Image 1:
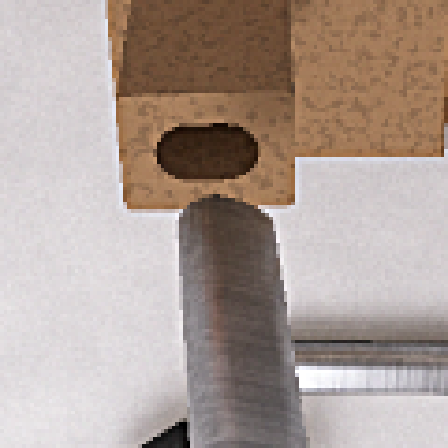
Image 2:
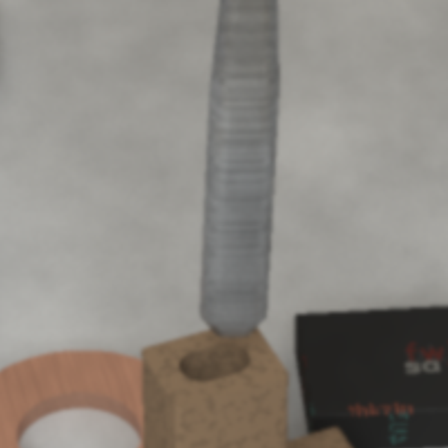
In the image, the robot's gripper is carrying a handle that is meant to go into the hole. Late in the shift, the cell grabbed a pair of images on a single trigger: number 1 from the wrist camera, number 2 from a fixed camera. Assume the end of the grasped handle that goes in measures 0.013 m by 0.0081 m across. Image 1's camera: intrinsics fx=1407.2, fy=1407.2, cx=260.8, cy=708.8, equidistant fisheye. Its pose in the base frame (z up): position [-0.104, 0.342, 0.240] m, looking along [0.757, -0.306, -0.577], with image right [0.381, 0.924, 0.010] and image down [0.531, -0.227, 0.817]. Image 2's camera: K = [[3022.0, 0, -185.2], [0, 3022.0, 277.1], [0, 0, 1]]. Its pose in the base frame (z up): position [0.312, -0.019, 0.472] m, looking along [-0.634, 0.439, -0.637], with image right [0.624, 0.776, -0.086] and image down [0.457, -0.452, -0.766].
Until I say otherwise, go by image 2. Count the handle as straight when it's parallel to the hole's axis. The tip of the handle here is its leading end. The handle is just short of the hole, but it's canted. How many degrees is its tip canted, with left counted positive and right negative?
+2°
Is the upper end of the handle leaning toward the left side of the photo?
No
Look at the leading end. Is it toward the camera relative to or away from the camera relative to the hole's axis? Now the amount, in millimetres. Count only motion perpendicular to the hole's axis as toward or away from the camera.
toward, 2.0 mm
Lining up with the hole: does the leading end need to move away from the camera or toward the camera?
away
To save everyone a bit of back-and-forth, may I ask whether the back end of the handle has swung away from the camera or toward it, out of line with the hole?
Away
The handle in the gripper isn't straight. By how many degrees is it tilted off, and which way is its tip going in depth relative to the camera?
4°, tip toward the camera
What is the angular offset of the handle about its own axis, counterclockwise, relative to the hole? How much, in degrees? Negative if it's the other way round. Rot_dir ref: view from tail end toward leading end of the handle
-19
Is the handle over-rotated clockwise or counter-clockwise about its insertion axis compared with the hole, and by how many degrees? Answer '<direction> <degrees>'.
clockwise 19
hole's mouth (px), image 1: (207, 152)
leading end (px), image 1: (224, 212)
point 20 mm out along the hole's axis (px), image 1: (204, 235)
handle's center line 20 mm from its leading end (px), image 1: (233, 296)
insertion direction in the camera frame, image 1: [-0.01, -0.82, 0.58]
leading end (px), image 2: (232, 329)
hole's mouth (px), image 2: (214, 362)
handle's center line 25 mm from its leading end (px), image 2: (237, 224)
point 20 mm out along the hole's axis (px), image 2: (214, 285)
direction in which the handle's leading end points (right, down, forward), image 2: [0.04, 0.81, 0.58]
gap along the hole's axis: 10.3 mm
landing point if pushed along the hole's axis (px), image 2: (232, 369)
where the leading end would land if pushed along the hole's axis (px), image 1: (225, 171)
